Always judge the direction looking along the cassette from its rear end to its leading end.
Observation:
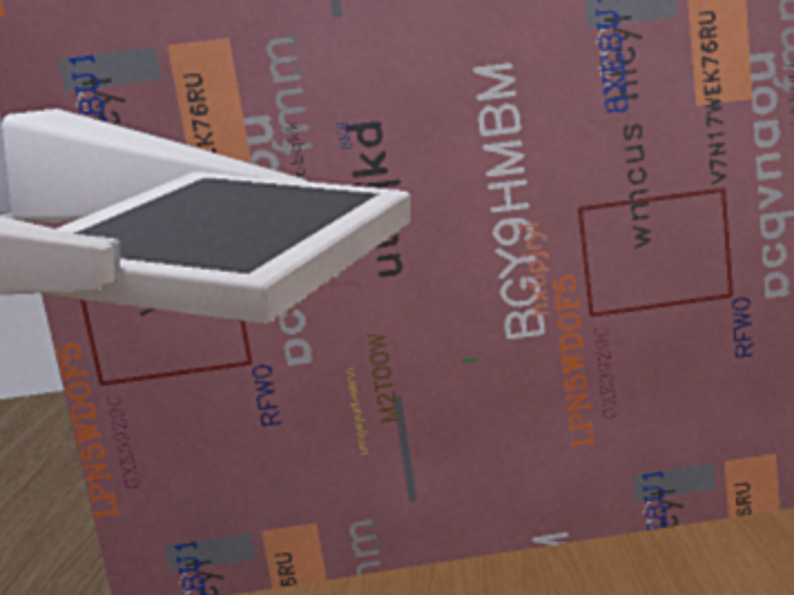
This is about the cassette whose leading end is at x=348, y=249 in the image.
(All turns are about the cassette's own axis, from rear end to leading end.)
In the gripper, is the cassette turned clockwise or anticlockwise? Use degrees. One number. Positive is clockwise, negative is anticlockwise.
6
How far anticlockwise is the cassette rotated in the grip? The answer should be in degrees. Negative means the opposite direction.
-6
